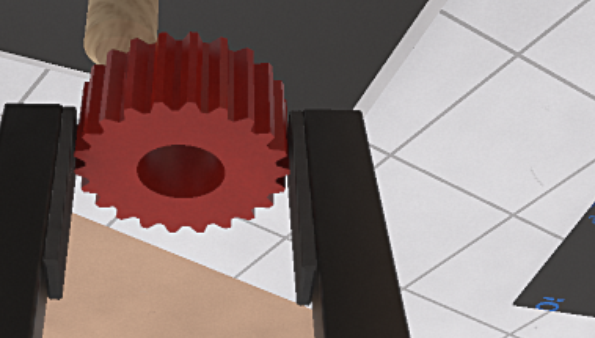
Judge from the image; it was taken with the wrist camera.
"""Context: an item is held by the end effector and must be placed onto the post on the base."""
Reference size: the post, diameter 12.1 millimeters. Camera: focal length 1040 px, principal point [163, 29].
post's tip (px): [119, 54]
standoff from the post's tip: 8.6 mm
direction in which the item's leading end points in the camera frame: [0.05, -0.71, 0.70]
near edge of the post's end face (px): [119, 36]
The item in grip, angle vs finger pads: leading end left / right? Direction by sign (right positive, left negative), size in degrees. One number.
1
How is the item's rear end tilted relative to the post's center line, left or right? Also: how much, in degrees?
left, 1°
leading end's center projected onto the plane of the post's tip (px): [184, 64]
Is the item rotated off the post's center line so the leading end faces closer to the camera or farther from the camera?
closer
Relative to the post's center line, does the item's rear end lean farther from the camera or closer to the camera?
farther
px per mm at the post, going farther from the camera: 4.3
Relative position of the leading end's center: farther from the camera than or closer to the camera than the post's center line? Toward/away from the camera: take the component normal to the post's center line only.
farther
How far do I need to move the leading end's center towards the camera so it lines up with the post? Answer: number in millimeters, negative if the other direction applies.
1.6
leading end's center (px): [184, 102]
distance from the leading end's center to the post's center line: 10.9 mm
